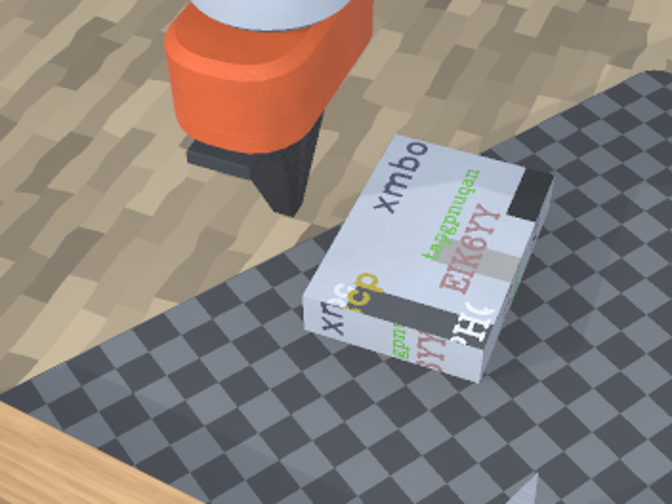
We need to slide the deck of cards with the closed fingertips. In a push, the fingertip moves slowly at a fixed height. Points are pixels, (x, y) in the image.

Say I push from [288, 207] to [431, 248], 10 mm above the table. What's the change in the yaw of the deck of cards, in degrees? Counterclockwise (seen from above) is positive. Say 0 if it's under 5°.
0

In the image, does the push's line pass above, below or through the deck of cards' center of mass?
Through it

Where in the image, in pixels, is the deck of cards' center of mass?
[434, 249]

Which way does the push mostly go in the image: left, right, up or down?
right
